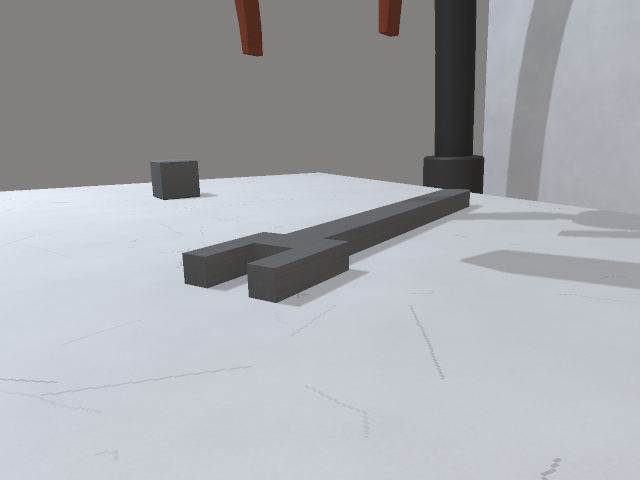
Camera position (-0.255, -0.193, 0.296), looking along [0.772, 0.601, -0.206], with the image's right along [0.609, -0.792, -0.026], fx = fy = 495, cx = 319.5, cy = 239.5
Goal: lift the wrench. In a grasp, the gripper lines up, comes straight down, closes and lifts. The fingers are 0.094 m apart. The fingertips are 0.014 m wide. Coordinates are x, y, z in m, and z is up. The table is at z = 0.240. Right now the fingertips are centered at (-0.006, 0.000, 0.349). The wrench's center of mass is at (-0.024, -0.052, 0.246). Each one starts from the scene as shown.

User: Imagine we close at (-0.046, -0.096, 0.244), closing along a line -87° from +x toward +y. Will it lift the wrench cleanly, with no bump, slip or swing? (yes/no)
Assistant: no

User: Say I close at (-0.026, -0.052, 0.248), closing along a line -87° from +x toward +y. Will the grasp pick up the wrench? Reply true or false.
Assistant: true

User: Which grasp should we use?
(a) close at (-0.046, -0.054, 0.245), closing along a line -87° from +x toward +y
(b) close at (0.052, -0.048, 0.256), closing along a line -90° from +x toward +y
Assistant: (a)

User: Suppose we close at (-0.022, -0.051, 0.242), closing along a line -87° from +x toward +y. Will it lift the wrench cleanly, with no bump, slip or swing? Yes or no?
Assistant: Yes

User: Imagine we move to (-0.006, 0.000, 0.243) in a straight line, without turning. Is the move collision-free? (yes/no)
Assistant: no

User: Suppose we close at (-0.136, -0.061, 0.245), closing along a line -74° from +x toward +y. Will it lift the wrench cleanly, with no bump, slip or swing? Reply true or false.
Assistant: false

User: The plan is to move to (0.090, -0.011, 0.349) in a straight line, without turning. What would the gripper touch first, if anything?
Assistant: Nothing

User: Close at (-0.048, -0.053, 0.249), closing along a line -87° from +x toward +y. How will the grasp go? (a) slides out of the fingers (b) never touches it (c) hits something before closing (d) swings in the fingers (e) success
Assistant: e

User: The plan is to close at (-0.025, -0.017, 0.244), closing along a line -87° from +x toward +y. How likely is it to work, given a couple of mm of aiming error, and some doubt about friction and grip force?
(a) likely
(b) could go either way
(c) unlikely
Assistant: b

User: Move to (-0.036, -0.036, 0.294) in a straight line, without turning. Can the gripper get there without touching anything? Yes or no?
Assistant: Yes
